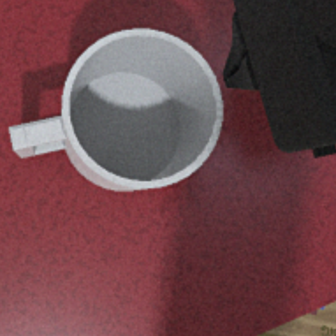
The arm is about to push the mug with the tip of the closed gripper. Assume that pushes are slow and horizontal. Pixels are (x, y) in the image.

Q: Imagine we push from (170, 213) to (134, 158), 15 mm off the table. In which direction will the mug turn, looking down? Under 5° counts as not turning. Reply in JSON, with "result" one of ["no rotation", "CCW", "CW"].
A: {"result": "no rotation"}

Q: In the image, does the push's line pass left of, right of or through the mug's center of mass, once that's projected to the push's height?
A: Through it

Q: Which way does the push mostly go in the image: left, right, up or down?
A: up
